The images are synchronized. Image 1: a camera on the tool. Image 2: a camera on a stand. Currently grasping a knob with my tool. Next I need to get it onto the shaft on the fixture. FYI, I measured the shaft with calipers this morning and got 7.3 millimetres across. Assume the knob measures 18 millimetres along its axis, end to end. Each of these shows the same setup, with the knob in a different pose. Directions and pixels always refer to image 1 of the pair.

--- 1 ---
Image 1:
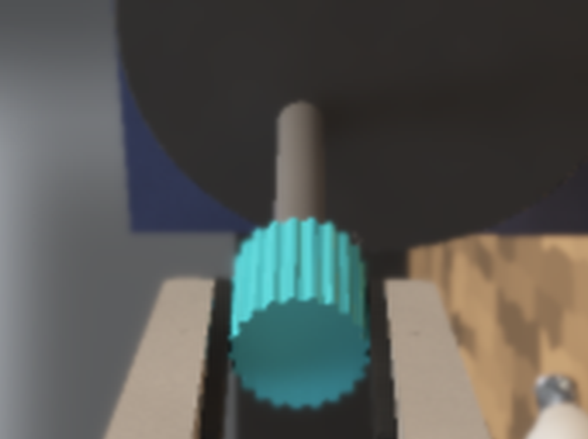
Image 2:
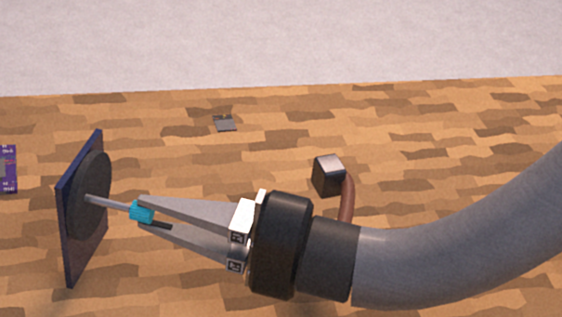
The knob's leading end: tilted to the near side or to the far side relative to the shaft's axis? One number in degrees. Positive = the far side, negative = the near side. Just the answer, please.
0
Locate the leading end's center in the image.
(300,272)
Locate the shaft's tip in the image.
(300,264)
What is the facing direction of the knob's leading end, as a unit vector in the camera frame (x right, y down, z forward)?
[-0.02, -0.56, 0.83]

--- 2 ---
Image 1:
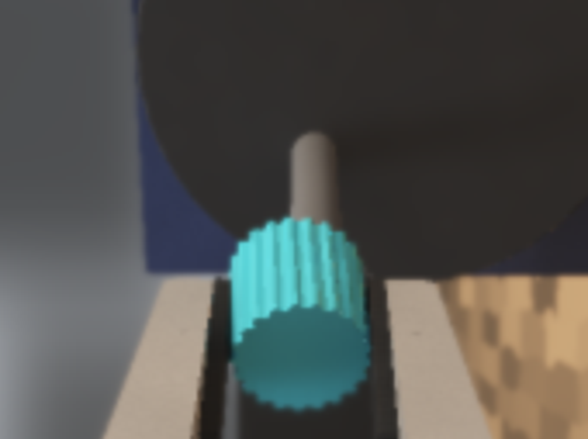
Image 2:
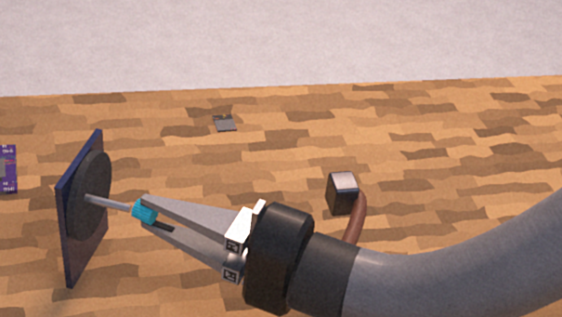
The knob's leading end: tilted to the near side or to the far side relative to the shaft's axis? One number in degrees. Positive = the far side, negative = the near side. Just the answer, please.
-12
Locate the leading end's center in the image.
(296,270)
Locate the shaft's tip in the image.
(316,259)
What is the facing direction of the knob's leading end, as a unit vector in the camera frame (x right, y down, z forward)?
[-0.07, -0.61, 0.79]
